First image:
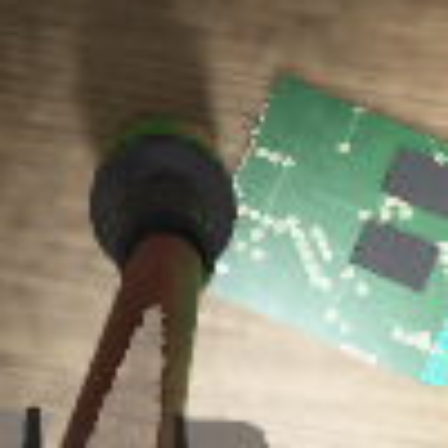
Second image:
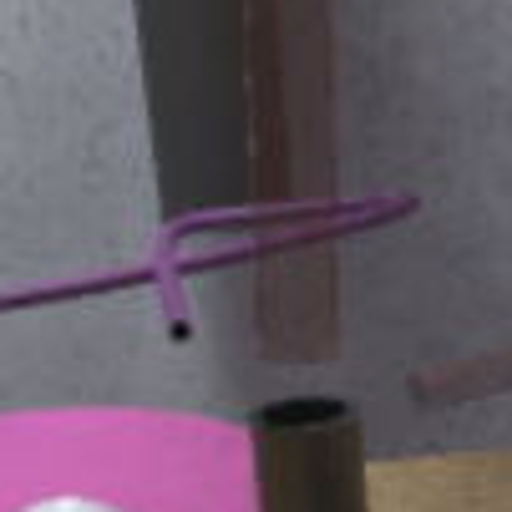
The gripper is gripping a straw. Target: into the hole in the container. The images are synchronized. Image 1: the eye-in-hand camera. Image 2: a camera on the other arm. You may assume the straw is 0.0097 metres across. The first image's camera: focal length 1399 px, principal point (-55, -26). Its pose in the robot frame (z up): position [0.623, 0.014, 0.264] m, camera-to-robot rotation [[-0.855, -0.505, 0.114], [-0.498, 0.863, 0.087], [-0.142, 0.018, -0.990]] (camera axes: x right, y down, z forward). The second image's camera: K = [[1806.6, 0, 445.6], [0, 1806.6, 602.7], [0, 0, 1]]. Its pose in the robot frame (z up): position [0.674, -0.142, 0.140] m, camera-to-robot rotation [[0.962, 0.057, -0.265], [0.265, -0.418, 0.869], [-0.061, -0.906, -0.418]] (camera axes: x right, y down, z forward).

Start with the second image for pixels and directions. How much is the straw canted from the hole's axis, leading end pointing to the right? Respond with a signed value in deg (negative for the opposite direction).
-4
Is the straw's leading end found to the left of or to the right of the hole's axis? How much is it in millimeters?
Right, 0.1 mm
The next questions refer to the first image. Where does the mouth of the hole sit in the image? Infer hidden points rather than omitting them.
(165, 258)
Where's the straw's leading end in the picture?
(165, 271)
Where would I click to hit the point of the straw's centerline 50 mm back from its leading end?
(136, 387)
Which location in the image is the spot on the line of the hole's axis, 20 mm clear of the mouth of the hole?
(167, 294)
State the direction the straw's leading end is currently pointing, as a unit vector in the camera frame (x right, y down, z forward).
[0.21, -0.02, 0.98]
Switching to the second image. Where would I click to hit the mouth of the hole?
(303, 412)
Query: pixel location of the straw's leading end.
(299, 354)
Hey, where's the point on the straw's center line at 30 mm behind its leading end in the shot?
(291, 90)
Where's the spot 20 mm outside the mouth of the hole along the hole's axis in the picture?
(287, 245)
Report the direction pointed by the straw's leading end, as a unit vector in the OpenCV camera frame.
[0.00, 0.91, 0.40]
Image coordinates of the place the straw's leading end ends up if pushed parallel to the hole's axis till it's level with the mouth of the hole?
(304, 411)
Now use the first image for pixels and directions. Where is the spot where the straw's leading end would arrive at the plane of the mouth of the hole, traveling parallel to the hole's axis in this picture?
(164, 259)
